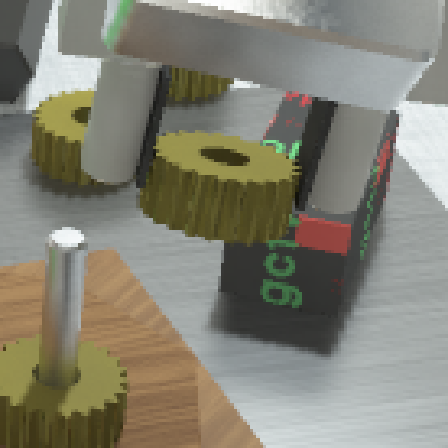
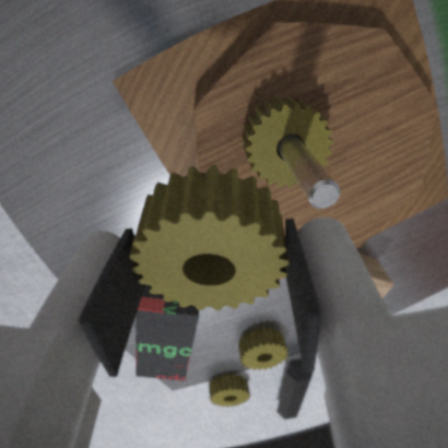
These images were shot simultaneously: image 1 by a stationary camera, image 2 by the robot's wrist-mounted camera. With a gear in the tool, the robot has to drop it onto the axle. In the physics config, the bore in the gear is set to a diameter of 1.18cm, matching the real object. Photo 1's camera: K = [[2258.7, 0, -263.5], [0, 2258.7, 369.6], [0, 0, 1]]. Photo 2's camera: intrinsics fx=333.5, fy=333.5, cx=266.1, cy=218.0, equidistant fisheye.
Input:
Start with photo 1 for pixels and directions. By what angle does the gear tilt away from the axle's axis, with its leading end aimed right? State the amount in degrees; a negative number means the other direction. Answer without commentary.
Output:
-5

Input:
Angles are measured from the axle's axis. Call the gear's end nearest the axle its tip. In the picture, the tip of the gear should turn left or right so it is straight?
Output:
right

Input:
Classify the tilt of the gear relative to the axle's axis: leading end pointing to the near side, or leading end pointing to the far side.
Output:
Near side

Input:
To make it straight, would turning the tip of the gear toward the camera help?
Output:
No
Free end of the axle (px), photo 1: (68, 237)
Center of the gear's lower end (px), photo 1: (211, 216)
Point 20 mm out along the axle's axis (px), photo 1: (74, 164)
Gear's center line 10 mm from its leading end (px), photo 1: (220, 175)
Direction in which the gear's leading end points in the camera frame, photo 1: [-0.11, 0.90, 0.42]
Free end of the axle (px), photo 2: (325, 196)
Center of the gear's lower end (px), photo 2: (211, 222)
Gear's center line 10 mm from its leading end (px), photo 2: (209, 254)
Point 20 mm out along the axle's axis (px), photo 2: (353, 236)
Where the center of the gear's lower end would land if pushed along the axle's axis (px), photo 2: (210, 206)
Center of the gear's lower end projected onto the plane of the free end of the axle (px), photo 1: (208, 245)
